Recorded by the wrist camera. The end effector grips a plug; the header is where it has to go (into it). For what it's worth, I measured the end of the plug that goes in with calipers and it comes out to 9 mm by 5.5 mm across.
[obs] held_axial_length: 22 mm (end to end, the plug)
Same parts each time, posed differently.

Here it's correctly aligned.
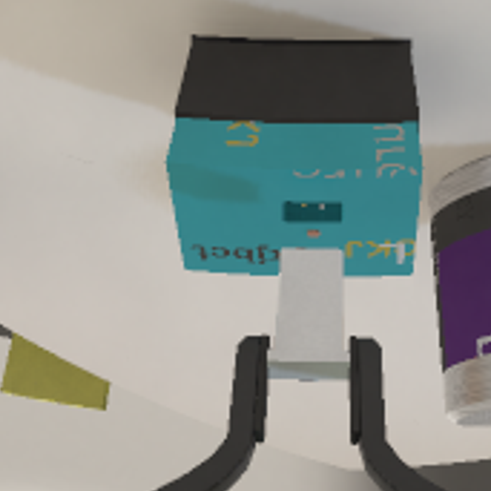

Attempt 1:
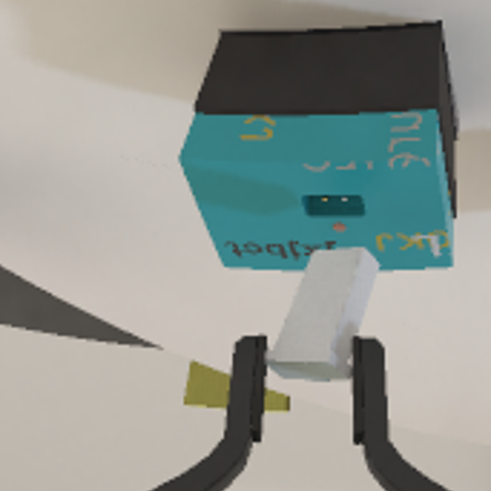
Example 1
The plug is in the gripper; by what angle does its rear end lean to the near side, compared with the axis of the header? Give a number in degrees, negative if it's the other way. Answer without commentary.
-3

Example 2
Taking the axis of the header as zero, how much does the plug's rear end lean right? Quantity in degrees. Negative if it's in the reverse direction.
-8

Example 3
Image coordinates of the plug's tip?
x=346, y=257

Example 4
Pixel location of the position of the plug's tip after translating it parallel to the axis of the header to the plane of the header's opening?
x=351, y=217

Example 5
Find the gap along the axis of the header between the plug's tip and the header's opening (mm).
8.6

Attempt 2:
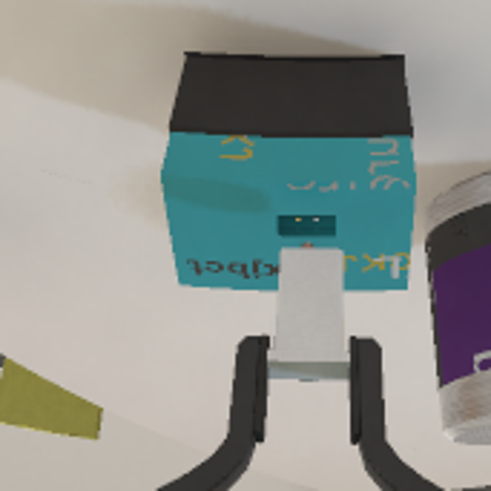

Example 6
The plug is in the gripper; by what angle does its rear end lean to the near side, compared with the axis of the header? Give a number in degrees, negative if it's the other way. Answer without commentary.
-2

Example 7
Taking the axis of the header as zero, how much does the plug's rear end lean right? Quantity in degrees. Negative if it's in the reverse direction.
-1

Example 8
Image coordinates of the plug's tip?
x=311, y=257

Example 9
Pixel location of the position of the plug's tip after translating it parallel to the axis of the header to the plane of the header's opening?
x=312, y=219

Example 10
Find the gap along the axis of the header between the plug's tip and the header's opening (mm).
8.5

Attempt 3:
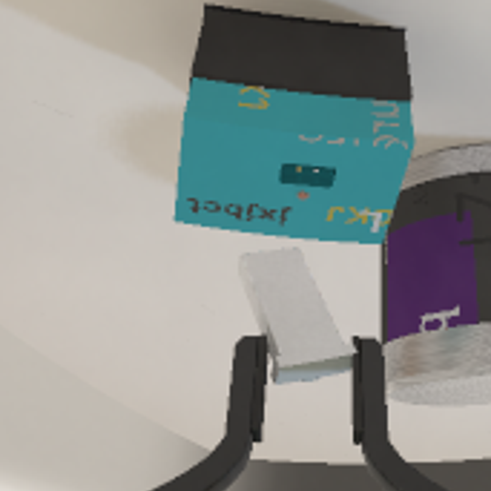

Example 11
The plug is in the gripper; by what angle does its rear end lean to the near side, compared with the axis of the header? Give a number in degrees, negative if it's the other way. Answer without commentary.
-1

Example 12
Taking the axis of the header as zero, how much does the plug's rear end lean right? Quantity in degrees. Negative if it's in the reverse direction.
+20

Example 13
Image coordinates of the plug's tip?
x=267, y=259

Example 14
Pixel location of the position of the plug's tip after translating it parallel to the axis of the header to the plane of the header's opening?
x=276, y=155

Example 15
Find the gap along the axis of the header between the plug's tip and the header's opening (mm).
24.2

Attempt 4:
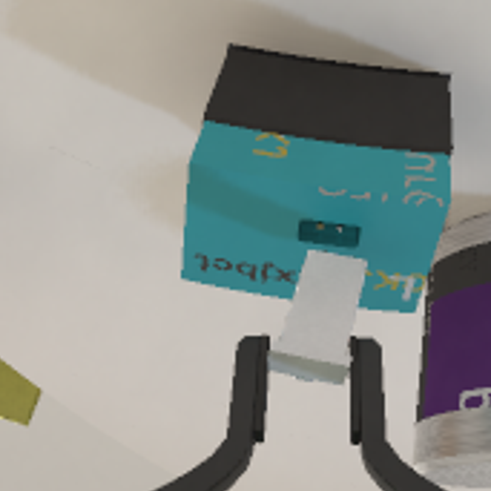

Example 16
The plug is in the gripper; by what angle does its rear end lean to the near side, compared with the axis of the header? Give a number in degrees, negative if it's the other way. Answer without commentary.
0

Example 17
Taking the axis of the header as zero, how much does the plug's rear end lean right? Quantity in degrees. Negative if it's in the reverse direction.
-5

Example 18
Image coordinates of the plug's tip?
x=335, y=263

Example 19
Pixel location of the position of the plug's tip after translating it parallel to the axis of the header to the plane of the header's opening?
x=338, y=244

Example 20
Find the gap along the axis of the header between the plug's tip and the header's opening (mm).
4.5

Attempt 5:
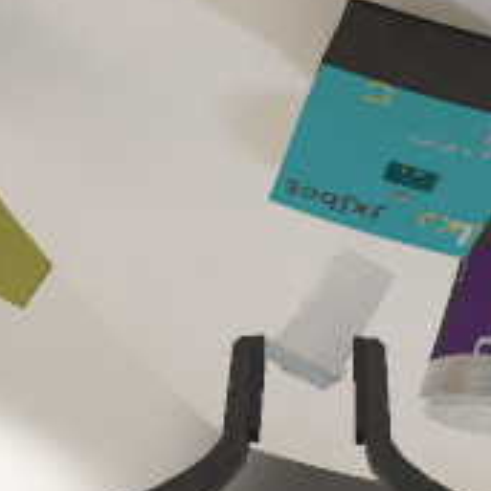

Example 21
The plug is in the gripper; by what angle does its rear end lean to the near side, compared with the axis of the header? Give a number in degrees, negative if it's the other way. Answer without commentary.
+1

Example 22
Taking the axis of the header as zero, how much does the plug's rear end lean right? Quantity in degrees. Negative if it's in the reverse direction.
-10

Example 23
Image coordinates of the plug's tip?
x=364, y=267

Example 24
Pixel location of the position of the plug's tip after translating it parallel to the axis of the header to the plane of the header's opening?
x=399, y=160

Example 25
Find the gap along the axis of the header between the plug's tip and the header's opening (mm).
26.1

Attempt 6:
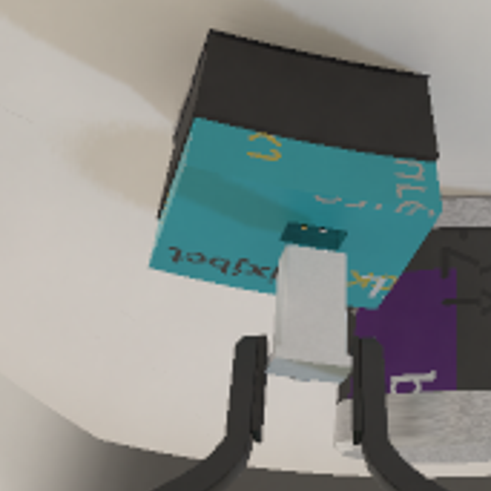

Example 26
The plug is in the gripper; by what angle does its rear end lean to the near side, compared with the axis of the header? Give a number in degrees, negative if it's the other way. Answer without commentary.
0

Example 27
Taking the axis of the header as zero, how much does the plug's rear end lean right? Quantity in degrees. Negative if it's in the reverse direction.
0

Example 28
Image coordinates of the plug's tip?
x=312, y=256

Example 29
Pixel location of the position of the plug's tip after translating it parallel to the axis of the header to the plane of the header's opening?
x=312, y=236

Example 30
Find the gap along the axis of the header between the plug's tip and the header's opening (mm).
4.3

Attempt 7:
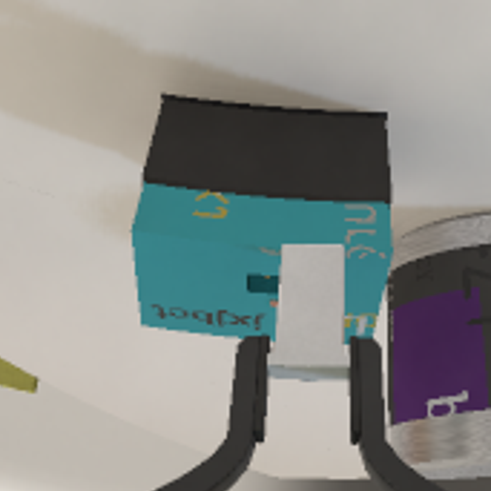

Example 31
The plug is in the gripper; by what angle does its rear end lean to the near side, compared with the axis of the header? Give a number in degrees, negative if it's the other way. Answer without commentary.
-7

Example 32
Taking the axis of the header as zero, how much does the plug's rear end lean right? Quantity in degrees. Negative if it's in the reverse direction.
0

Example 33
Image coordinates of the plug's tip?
x=313, y=251

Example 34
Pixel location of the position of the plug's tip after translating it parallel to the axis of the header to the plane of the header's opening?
x=313, y=249

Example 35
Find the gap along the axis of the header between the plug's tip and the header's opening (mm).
0.5
